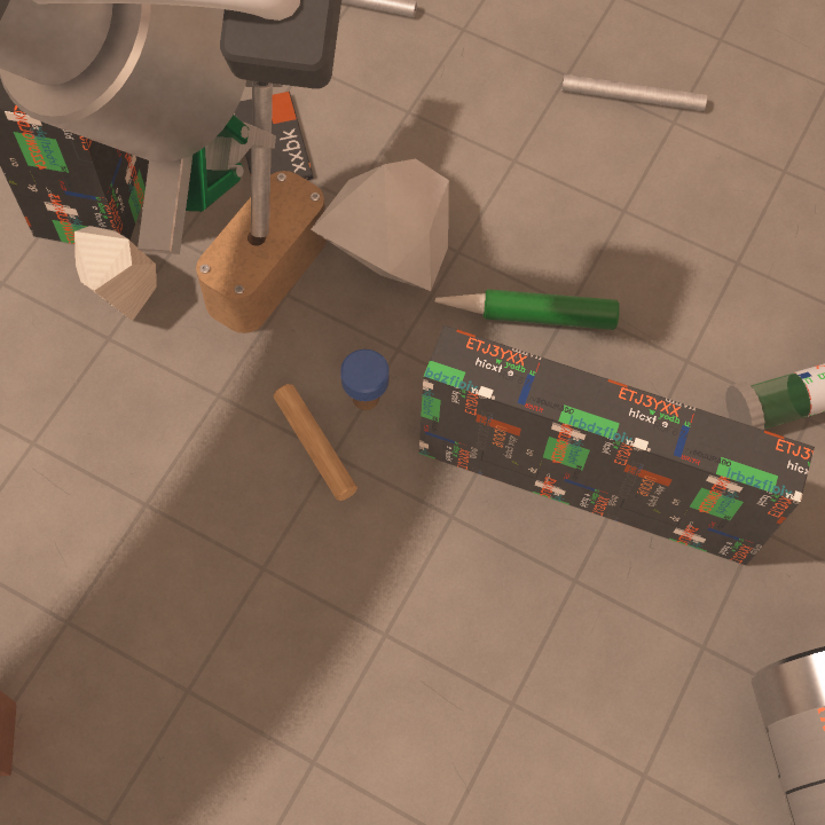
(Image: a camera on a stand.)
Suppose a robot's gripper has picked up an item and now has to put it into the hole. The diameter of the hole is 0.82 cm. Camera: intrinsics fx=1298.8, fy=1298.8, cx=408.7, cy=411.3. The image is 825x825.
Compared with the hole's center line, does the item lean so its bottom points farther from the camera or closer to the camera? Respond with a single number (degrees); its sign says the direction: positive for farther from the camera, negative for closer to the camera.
-24
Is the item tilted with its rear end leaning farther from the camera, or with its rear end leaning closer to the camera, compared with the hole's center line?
Farther
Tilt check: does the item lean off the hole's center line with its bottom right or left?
Left
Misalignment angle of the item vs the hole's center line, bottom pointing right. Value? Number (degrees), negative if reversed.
-9
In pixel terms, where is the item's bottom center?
(259, 232)
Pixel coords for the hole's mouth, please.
(256, 237)
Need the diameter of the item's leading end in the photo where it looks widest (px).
19 px
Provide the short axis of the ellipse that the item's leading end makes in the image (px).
10 px
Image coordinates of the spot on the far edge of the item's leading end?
(258, 227)
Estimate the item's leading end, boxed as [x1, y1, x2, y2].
[250, 227, 269, 237]
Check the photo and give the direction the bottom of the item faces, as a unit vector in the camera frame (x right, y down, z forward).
[-0.09, 0.75, 0.65]
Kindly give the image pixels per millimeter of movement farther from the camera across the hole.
2.0
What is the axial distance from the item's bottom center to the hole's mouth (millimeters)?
4.9 mm
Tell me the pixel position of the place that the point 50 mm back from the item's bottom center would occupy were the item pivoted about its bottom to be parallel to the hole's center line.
(248, 164)
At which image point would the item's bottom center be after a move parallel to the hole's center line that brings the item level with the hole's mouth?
(260, 238)
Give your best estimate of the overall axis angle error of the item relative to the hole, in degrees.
26°
